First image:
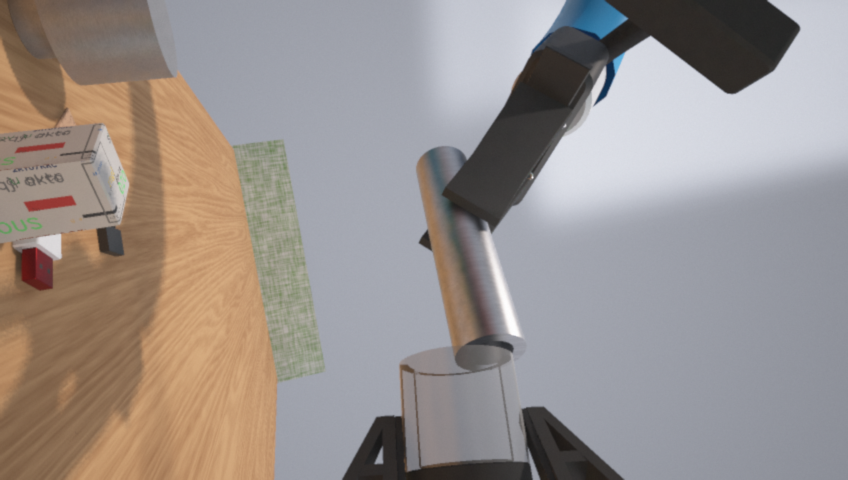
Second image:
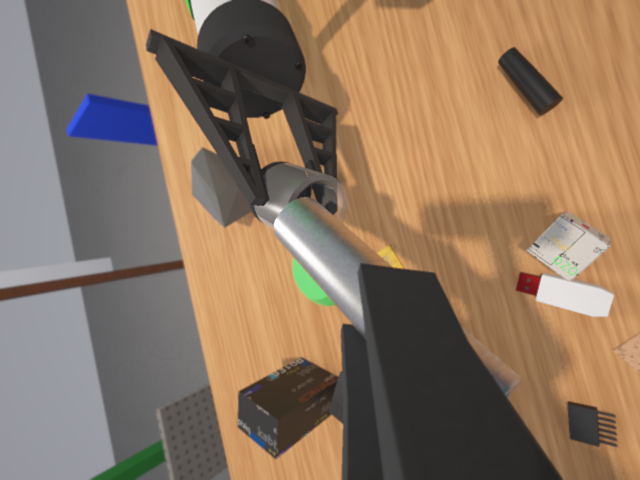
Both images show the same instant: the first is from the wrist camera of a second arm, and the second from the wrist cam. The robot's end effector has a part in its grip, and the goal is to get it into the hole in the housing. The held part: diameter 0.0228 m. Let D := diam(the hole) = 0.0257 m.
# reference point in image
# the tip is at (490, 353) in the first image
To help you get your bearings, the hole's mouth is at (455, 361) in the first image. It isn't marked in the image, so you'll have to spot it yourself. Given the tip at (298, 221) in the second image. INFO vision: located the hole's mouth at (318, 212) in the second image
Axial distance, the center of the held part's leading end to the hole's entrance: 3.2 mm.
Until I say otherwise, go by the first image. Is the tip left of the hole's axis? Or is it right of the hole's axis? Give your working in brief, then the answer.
Tip at (490, 353), hole at (455, 361)
Gap along the axis ≈ 3.2 mm
Pushed straight in, it lands at (492, 363)
Its miss has a component of 35.9 px right
Scale that way ≈ 3.31 px/mm
Offset = 35.9 / 3.31 = 10.8 mm
Final answer: Right
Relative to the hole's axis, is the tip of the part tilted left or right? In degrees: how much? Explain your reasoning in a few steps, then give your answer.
Tip at (490, 353)
50 mm back along its center line: (459, 236)
If it were straight, that would be at (471, 216)
The difference has a component of 13.5 px left
At about 2.72 px/mm, that's 13.5 / 2.72 = 5.0 mm
Its rear end leans asin(5.0 / 50) = 6° that way, so its tip points right
Final answer: Right, 6°
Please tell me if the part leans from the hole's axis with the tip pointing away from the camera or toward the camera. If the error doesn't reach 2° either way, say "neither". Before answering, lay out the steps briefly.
Tip at (490, 353)
50 mm back along its center line: (459, 236)
If it were straight, that would be at (471, 216)
The difference has a component of 14.9 px away from the camera
At about 1.33 px/mm, that's 14.9 / 1.33 = 11.2 mm
Its rear end leans asin(11.2 / 50) = 13° that way, so its tip points toward the camera
Final answer: Toward
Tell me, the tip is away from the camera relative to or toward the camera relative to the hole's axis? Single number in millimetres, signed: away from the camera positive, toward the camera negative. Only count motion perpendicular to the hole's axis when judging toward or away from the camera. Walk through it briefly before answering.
The first image: tip at (490, 353), hole at (455, 361)
The second image: tip at (298, 221), hole at (318, 212)
Let g be the gap along the axis, d the offset away from the first image's camera, and s the offset to the right in the first image
s ≈ 10.9 mm
In the first image it looks 1.6 mm out along the axis: 0.97 g - 0.25 d + 0.01 s = 1.6
In the second image it looks 6.8 mm across the axis (down is positive): 1.0 d + 0.05 s = 6.8
Solving: g = 3.1 mm, d = 6.3 mm
Final answer: 6.3
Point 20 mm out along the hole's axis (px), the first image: (449, 299)
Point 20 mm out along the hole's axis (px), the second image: (347, 226)
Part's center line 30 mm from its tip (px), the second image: (341, 264)
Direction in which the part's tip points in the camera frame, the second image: [-0.56, -0.55, 0.62]
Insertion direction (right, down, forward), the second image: [-0.59, -0.33, 0.73]
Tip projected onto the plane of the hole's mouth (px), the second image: (294, 219)
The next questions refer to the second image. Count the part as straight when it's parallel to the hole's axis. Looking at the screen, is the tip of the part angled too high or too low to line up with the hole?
Too high
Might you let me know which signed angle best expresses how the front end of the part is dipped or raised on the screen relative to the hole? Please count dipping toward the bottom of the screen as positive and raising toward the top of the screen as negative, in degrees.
-12°
